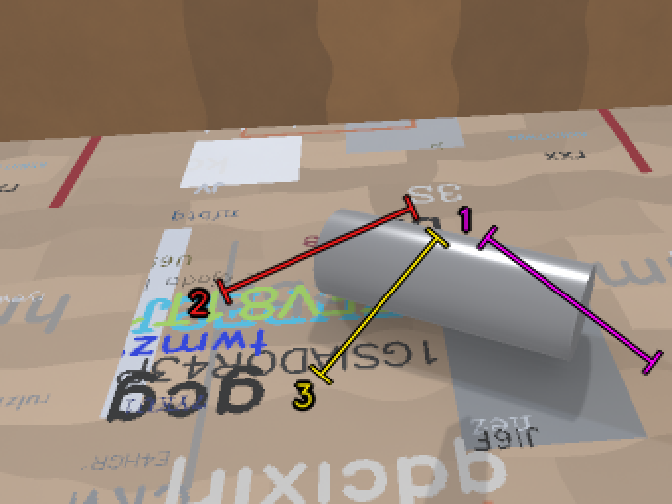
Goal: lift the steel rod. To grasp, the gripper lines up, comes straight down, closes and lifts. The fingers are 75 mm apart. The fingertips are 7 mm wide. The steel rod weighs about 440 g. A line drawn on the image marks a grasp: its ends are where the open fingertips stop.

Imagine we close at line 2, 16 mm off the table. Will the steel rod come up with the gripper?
No.
